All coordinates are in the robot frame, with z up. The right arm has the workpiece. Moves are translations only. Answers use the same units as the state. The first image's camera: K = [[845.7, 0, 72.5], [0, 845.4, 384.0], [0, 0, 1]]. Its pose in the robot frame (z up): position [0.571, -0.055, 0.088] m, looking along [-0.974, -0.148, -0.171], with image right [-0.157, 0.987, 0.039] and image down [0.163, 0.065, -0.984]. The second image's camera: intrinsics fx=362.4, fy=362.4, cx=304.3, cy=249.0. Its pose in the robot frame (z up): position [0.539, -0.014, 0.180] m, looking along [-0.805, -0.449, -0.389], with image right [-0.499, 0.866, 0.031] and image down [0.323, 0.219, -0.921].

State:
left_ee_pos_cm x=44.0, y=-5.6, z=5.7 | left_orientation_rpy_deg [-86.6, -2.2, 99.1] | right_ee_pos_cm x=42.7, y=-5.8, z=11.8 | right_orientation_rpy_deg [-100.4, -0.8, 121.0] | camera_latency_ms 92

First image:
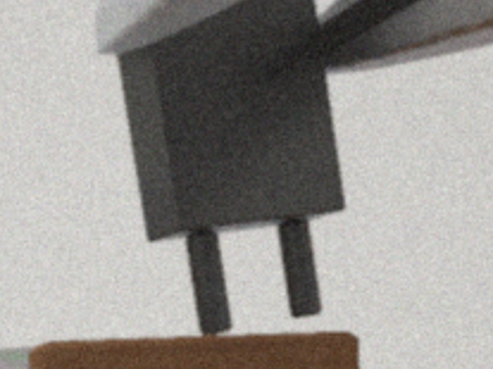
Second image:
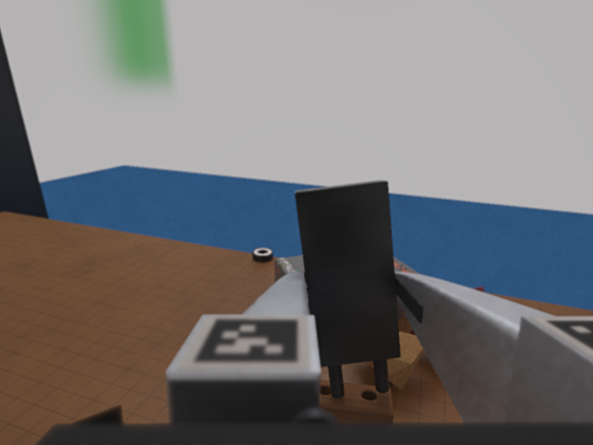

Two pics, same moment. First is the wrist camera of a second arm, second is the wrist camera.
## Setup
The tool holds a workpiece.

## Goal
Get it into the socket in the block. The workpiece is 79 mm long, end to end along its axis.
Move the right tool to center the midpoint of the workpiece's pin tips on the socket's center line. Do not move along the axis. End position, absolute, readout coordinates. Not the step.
x=42.7, y=-6.3, z=11.7
